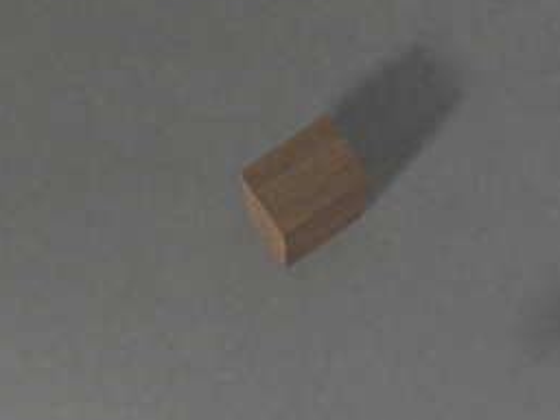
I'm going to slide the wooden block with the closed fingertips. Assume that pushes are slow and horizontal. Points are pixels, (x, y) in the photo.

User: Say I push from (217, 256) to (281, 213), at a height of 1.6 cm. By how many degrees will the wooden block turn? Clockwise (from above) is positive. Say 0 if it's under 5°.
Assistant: 0
